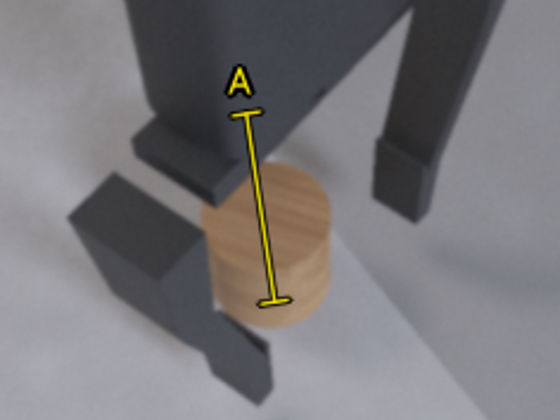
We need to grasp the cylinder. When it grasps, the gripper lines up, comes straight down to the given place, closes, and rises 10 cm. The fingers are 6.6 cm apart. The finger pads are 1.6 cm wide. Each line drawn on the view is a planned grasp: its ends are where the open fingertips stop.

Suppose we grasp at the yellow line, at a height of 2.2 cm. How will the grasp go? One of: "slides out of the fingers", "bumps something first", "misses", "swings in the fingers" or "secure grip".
secure grip
